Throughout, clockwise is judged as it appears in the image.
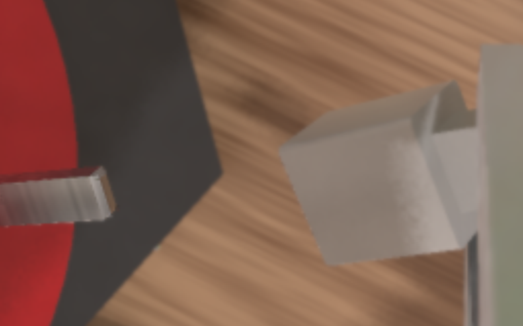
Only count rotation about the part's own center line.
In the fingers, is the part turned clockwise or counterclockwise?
clockwise

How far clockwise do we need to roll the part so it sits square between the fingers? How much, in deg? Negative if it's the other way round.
-21.1
